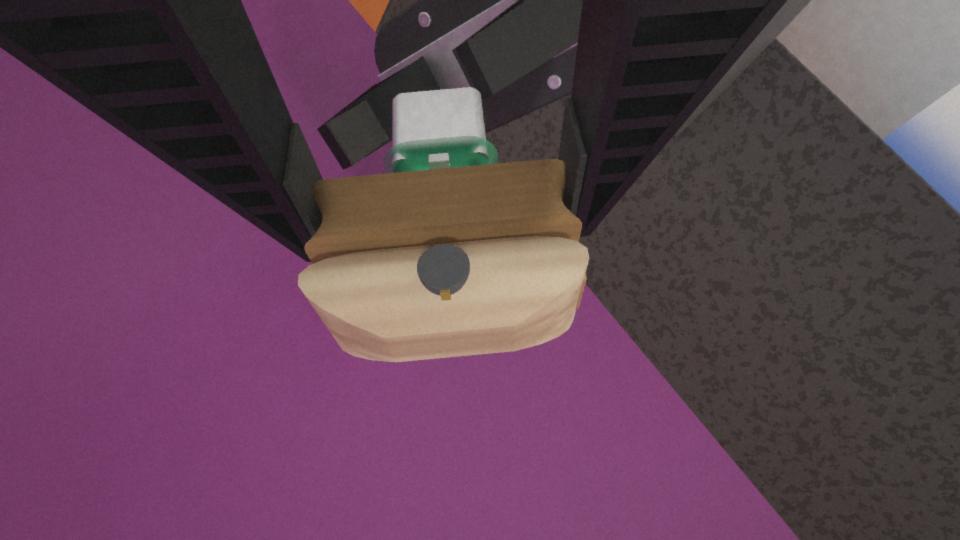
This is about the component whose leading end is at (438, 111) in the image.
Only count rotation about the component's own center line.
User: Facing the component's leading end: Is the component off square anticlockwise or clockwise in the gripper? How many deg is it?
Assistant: 0 degrees
